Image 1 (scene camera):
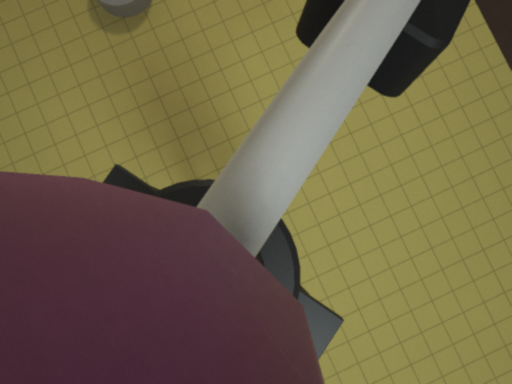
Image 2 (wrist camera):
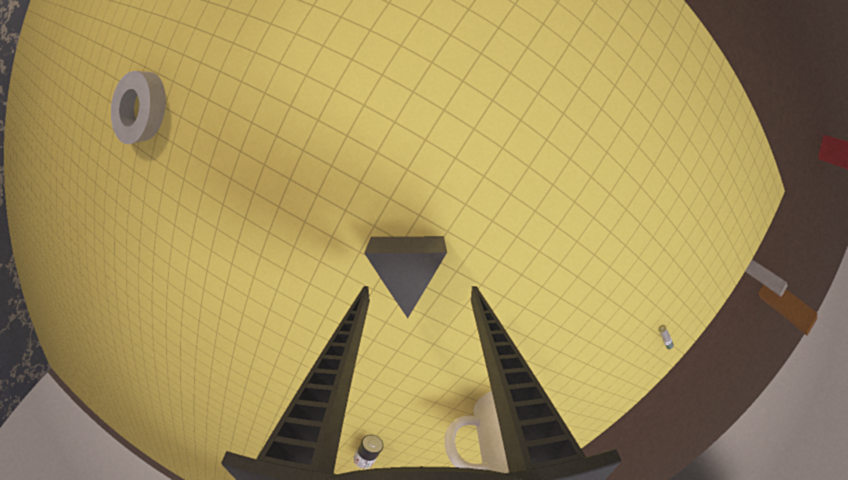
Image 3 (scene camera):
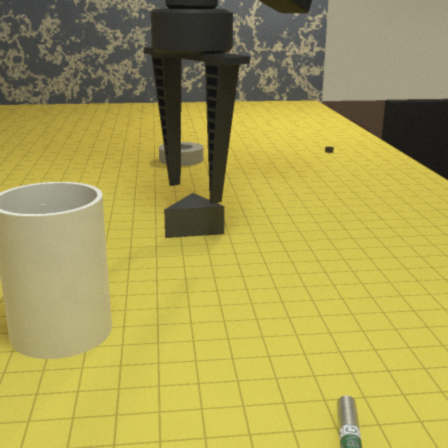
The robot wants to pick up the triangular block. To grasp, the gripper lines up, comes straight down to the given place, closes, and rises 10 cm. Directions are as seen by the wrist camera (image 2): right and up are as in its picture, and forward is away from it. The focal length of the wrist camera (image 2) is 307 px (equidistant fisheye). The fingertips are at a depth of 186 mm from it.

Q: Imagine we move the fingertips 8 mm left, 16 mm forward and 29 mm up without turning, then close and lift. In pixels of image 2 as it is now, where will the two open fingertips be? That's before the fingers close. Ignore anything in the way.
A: [361, 245] and [456, 245]

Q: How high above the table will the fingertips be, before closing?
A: 15 mm

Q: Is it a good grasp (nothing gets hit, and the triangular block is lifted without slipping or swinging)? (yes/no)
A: yes
